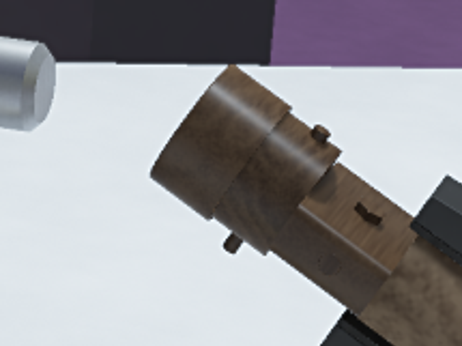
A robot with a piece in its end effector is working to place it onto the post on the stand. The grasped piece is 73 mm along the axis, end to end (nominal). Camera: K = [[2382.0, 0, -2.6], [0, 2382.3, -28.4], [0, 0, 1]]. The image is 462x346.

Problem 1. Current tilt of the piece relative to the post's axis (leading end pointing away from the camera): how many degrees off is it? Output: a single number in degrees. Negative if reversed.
-7
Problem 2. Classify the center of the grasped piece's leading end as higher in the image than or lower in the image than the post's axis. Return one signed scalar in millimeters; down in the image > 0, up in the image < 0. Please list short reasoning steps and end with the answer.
Leading end at x=190, y=120, post at x=45, y=89
Gap along the axis ≈ 28.5 mm
Pushed straight on, it lands at x=44, y=97
Its miss has a component of 8.2 px down in the image
Scale that way ≈ 5.32 px/mm
Offset = 8.2 / 5.32 = 1.5 mm
=> 1.5
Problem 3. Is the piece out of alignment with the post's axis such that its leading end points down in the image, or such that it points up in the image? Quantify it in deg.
28 degrees up
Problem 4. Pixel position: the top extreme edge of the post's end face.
x=50, y=54
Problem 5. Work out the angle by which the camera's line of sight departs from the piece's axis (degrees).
85
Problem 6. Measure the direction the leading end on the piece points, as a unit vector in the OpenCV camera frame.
[-0.79, -0.58, 0.19]
